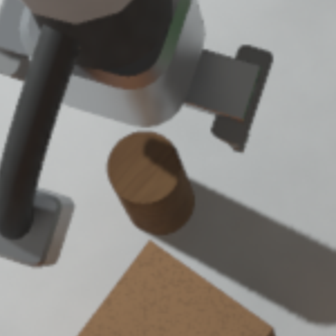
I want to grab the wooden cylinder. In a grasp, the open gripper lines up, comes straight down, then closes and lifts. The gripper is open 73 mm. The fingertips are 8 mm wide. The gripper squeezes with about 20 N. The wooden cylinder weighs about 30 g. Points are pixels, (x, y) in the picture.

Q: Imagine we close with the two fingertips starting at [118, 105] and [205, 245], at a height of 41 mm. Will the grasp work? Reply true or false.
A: true
